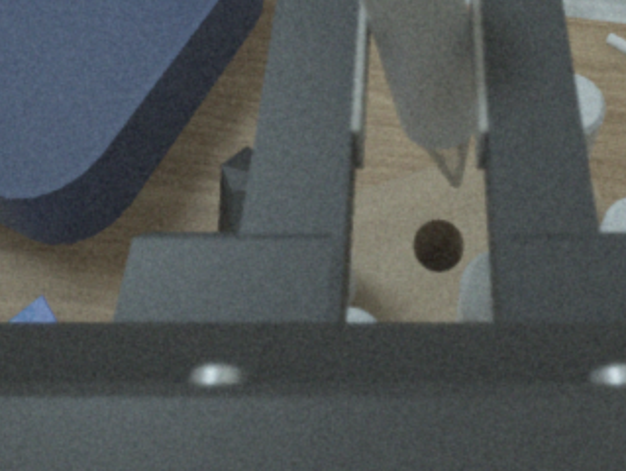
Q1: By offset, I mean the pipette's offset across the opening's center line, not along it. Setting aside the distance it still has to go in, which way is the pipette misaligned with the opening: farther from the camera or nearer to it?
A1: Nearer
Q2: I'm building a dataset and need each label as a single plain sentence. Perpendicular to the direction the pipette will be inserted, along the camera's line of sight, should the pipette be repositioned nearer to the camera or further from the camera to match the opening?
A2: It should be repositioned further from the camera.
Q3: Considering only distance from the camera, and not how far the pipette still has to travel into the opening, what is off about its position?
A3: It is too close to the camera
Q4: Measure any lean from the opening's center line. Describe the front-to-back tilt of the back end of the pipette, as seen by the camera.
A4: Leaning toward the camera
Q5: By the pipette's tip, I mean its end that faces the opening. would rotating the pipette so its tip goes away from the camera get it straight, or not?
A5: no
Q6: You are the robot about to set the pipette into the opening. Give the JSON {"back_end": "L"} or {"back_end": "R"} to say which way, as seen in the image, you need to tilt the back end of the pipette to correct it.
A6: {"back_end": "R"}
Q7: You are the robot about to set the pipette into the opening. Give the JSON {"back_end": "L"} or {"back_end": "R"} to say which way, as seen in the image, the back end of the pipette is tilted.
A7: {"back_end": "L"}
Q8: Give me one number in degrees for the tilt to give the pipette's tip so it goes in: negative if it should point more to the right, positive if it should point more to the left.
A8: +7°
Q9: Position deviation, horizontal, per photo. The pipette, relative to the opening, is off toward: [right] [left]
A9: Right
